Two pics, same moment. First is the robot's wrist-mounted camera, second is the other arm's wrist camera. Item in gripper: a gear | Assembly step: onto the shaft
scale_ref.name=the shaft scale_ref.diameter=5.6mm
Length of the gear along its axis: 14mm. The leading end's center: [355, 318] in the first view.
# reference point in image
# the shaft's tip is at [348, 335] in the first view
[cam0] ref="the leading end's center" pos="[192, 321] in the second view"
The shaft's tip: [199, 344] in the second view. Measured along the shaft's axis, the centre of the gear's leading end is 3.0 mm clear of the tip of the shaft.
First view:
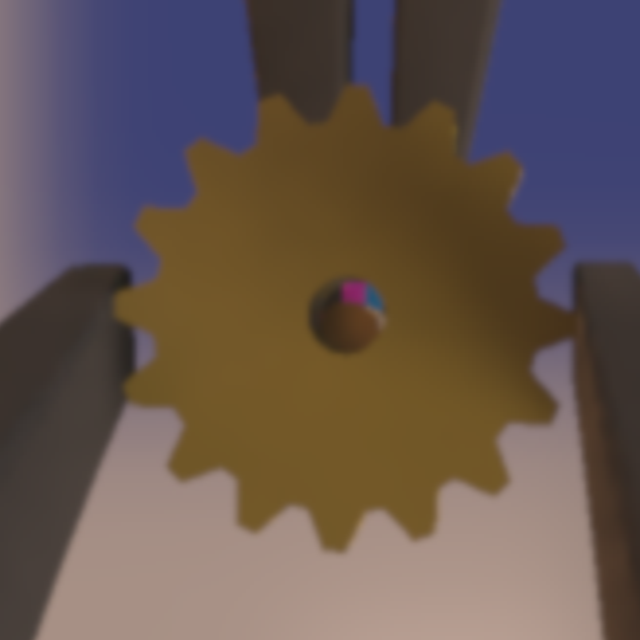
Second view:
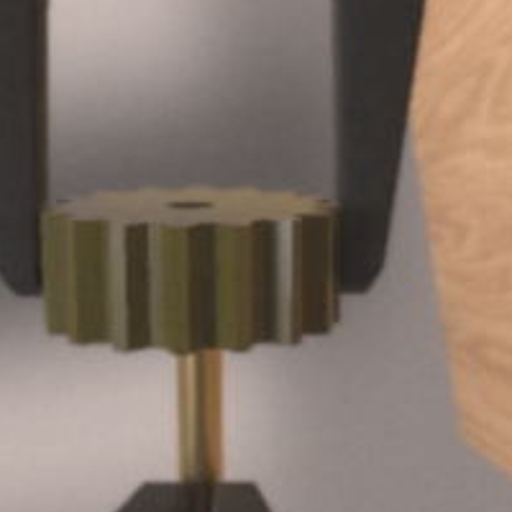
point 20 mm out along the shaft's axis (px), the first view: [333, 332]
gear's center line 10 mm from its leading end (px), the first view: [348, 316]
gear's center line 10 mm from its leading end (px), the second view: [191, 238]
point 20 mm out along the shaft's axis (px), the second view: [196, 178]
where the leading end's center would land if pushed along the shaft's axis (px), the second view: [192, 346]
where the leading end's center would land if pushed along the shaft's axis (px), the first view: [357, 319]
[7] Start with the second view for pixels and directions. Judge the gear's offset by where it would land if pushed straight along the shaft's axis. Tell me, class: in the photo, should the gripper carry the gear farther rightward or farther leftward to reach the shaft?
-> It should carry it farther rightward.
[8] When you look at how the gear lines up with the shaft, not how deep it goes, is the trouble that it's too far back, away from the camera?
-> No
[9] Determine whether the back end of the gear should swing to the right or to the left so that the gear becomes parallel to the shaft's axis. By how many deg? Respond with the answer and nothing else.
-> 0°
